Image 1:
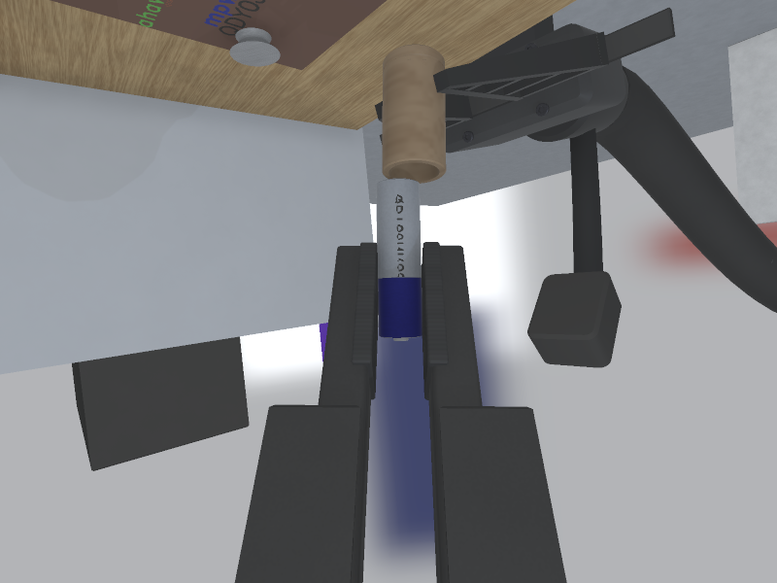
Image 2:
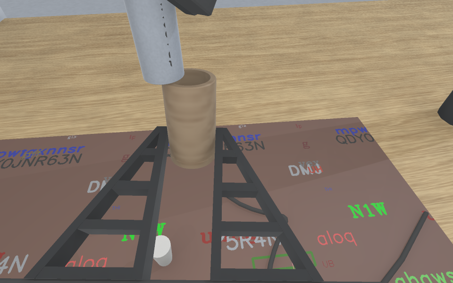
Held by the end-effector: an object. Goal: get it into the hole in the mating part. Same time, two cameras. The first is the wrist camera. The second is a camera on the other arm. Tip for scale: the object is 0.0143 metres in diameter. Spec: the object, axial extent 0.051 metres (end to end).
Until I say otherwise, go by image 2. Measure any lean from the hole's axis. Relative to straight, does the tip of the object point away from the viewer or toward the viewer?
away
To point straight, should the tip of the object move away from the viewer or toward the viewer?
toward
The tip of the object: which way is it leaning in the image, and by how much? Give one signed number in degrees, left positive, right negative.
-4°
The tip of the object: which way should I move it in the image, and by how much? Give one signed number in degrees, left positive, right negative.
4°
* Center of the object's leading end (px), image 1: (397, 183)
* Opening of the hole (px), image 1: (413, 172)
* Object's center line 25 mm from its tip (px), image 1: (399, 259)
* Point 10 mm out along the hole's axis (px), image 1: (414, 204)
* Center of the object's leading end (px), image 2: (164, 75)
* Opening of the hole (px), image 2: (188, 77)
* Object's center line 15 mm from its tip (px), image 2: (155, 31)
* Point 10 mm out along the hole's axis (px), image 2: (187, 48)
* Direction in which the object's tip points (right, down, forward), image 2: [0.02, 0.76, 0.65]
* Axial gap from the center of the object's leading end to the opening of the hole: 0.8 mm
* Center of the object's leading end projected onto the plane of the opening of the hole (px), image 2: (164, 78)
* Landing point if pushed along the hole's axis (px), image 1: (397, 181)
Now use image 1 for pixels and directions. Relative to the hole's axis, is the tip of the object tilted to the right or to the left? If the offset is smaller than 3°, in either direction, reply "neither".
neither
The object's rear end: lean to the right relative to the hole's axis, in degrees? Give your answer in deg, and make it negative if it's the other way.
1
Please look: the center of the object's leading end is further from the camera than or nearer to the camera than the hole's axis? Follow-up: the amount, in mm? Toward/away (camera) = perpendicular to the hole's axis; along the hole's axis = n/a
6.9 mm further
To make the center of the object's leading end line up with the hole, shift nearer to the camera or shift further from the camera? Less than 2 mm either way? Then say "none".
Nearer
